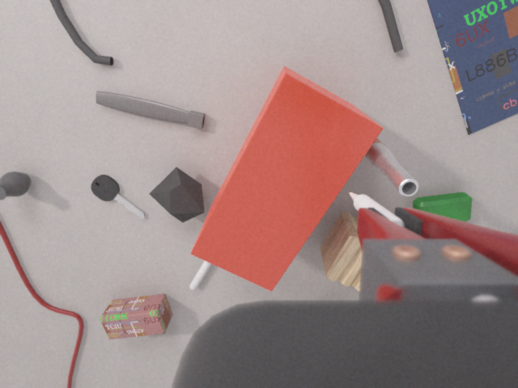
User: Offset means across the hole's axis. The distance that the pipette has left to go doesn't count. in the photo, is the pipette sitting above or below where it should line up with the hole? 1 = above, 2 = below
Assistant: 2
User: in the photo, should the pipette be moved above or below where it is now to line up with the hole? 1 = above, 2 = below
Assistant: 1
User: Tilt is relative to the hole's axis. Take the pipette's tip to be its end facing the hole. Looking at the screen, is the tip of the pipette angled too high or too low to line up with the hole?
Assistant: Too low
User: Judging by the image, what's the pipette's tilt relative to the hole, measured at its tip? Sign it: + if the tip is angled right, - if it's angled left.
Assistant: -3°
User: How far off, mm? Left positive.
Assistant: 27.7 mm
